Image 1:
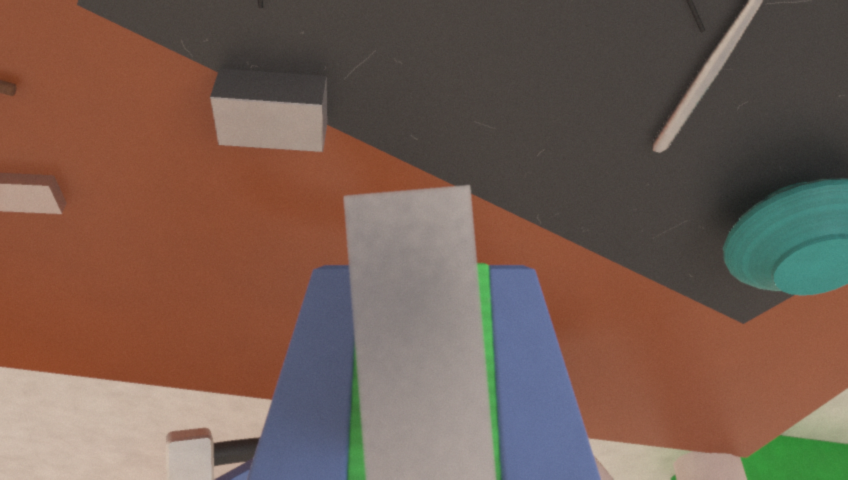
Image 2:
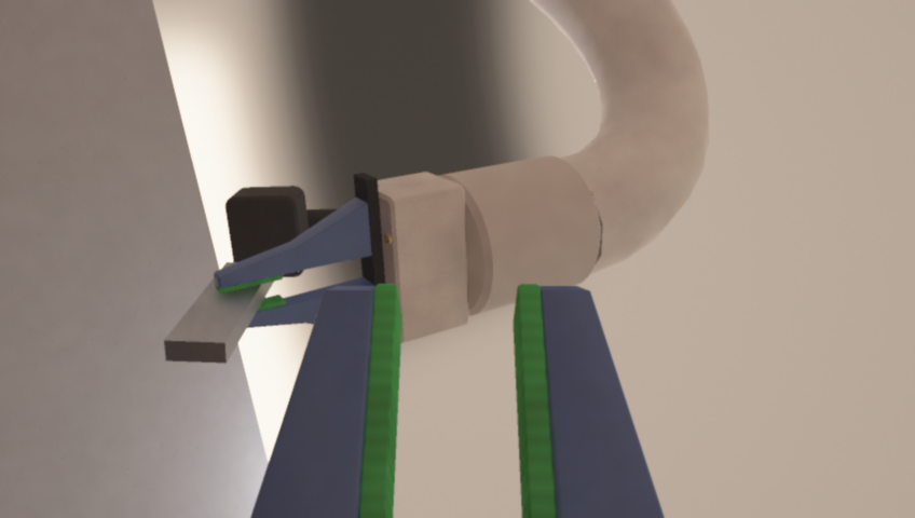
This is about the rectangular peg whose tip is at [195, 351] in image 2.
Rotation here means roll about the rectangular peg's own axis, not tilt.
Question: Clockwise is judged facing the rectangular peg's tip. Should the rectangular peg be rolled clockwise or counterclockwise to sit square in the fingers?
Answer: counterclockwise

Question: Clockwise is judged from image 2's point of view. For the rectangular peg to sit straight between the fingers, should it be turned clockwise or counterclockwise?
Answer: counterclockwise

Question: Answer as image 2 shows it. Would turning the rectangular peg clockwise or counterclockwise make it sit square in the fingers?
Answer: counterclockwise

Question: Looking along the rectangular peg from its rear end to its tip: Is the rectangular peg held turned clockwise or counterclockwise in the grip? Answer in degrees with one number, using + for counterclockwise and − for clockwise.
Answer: 5

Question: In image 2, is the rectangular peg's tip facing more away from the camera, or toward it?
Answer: toward
